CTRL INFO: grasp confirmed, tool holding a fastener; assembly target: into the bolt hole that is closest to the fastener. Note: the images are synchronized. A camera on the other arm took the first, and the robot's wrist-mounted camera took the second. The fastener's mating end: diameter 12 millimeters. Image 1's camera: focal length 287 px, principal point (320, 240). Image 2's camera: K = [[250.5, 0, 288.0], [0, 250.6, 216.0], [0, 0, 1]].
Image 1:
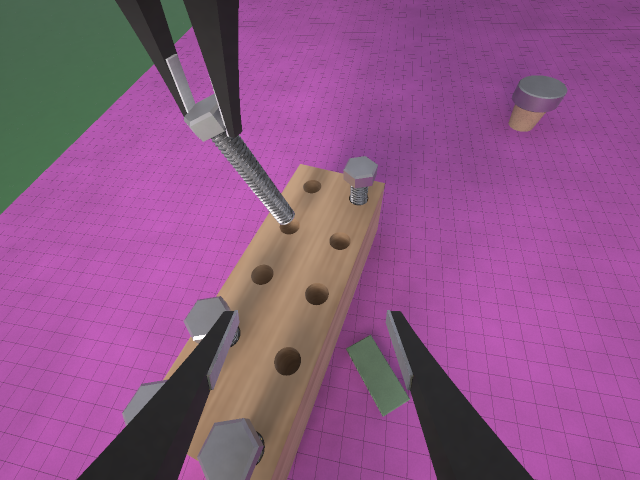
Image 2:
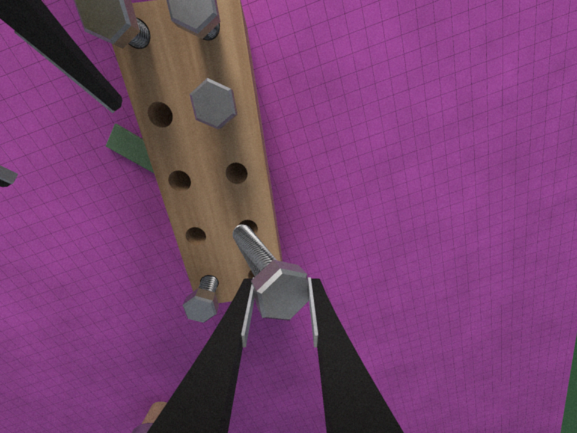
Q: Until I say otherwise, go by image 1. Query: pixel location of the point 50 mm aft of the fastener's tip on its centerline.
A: (238, 153)
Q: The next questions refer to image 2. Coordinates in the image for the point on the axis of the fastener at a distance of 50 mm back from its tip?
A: (265, 267)
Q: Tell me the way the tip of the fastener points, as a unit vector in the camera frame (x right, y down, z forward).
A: [-0.37, -0.24, 0.90]
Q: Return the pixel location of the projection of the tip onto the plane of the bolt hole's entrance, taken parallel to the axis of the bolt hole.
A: (243, 224)
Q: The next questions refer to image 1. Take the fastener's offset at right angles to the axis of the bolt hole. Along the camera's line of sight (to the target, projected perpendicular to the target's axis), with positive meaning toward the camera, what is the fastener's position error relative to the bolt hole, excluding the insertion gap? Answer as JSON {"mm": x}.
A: {"mm": 4.1}
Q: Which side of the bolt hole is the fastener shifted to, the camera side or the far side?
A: The camera side, 4.1 mm.
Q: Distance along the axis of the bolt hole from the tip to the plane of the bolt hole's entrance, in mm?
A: 13.8 mm
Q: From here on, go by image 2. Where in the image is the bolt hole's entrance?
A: (247, 228)
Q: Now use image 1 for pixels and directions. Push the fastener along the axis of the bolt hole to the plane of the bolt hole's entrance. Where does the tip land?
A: (290, 231)
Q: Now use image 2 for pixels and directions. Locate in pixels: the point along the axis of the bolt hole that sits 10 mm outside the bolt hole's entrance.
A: (246, 235)
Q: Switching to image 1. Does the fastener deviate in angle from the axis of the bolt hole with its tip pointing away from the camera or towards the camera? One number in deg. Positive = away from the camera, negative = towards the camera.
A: -8
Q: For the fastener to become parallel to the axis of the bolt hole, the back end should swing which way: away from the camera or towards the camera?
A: towards
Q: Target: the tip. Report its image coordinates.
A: (286, 217)
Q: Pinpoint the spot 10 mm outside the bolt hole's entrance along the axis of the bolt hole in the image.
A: (287, 216)
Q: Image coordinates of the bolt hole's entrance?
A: (289, 226)
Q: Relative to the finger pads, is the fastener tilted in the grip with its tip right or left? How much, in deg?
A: right, 22°
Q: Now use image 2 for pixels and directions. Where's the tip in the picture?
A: (241, 233)
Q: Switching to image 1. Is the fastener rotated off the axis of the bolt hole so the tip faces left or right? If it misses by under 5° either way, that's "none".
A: right
